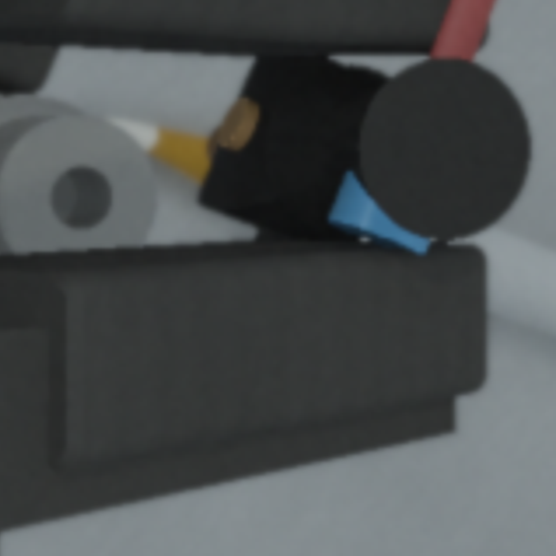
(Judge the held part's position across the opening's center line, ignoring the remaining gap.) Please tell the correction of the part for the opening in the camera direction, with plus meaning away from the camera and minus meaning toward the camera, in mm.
-1 mm
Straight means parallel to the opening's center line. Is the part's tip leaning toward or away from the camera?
It's leaning away from the camera.
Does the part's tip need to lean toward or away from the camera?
It needs to lean toward the camera.
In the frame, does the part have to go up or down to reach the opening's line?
It has to go down in the frame.
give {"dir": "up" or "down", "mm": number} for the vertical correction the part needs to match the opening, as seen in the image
{"dir": "down", "mm": 3}
